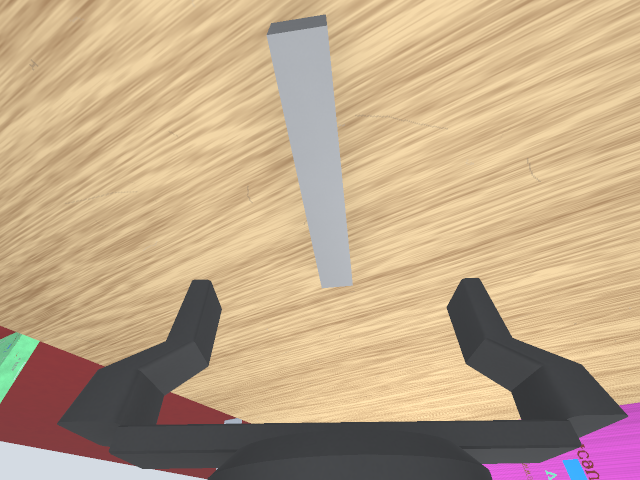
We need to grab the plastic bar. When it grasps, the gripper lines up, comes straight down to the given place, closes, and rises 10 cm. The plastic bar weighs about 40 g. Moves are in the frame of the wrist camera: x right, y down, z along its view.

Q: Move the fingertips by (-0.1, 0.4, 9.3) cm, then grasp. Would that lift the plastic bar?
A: Yes.
